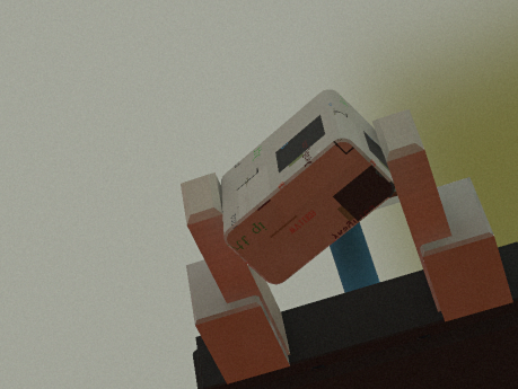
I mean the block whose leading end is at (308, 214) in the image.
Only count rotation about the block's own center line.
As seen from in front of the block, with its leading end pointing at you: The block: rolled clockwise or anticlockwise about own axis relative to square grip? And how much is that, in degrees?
Anticlockwise, 23.8°

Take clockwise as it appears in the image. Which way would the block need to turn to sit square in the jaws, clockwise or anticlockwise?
Clockwise

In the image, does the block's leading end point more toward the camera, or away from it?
Toward
